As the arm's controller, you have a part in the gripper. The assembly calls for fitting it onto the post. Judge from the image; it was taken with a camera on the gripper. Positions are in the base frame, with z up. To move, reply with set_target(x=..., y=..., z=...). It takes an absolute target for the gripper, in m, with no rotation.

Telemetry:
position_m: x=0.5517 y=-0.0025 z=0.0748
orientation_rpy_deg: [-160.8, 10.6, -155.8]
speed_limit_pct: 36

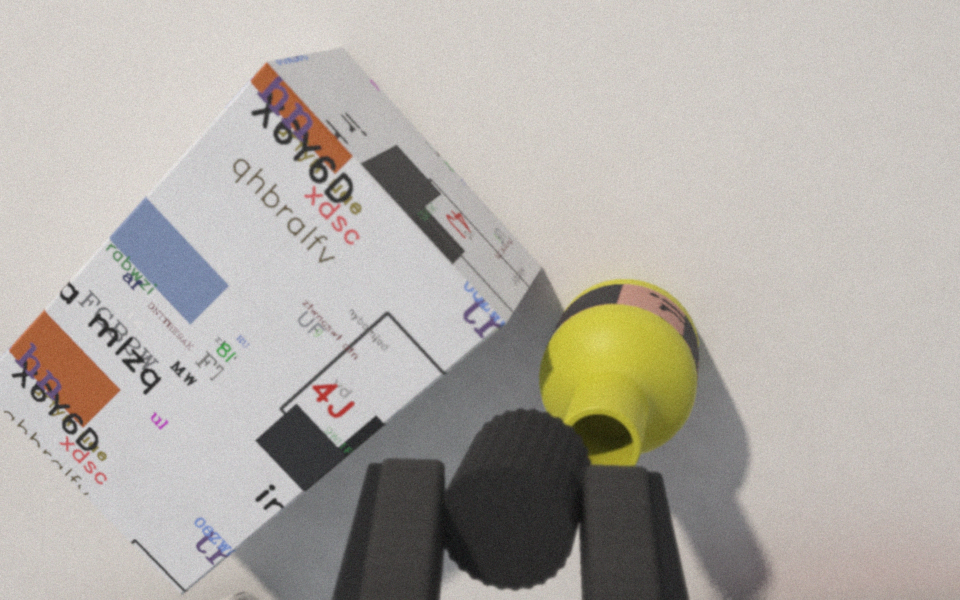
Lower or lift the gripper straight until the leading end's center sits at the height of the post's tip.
set_target(x=0.5517, y=-0.0025, z=0.0566)
